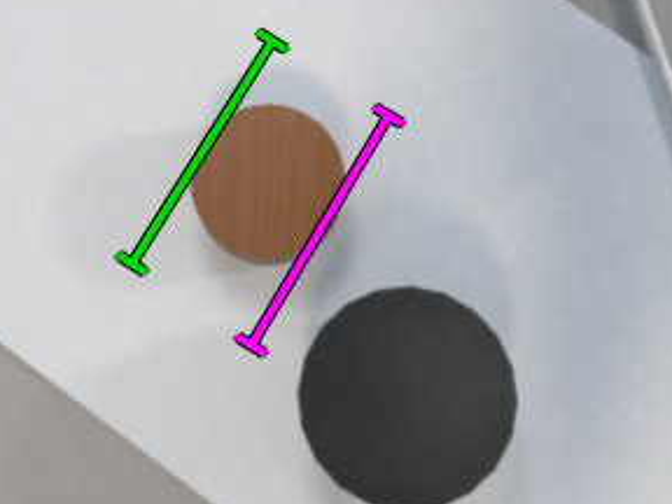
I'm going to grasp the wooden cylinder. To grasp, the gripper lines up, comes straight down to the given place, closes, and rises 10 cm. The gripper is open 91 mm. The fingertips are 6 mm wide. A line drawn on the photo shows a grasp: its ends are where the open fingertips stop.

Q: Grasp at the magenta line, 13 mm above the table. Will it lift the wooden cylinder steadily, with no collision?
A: No.
